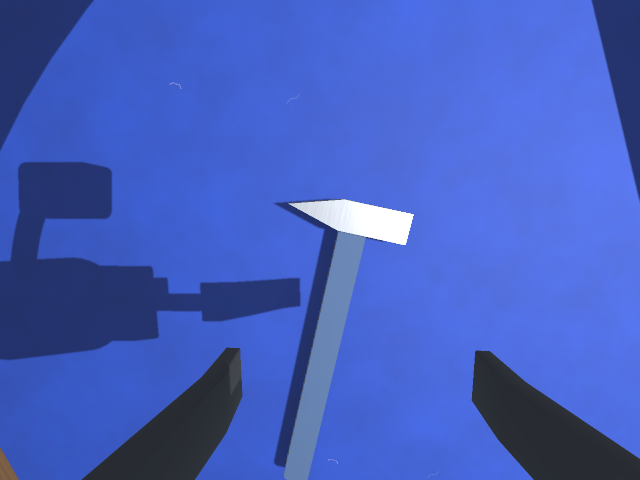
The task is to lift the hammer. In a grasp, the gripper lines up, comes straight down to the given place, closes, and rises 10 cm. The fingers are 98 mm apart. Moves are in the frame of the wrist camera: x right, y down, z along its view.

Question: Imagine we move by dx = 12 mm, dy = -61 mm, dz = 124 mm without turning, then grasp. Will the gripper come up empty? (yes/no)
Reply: no

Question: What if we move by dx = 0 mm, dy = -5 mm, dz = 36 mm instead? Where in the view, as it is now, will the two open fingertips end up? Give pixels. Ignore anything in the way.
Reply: (257, 335) and (440, 337)

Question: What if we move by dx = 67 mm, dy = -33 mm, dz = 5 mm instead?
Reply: (395, 295) and (623, 296)

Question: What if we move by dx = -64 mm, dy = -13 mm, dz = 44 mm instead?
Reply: (147, 316) and (320, 318)

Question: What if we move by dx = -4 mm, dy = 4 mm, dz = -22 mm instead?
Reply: (214, 411) and (492, 416)

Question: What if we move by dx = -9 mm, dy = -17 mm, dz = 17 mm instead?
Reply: (231, 323) and (436, 324)

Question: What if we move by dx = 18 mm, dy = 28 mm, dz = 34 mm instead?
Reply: (289, 399) and (475, 402)
